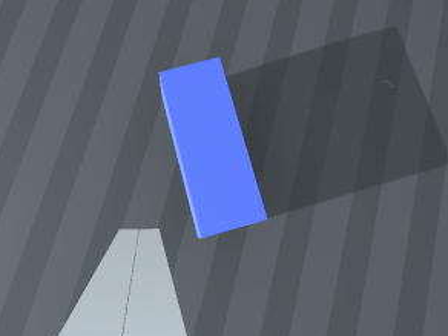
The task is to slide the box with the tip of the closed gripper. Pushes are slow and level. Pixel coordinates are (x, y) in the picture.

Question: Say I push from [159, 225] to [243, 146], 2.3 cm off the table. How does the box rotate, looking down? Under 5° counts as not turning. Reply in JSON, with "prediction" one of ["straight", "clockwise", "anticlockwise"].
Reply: {"prediction": "anticlockwise"}
